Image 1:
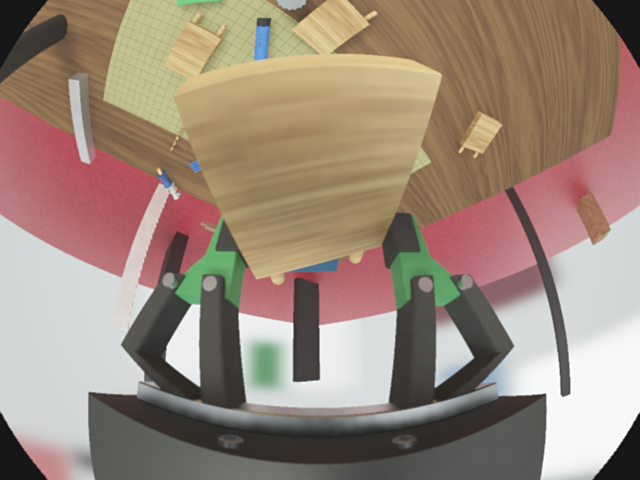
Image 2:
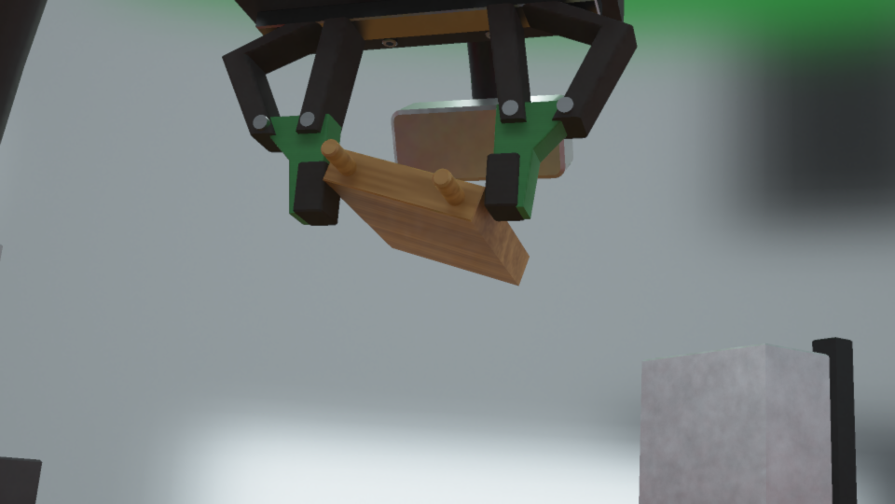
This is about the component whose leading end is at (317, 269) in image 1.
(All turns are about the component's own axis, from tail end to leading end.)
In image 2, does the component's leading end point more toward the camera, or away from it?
toward
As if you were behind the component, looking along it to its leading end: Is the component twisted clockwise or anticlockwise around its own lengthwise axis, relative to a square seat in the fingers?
anticlockwise
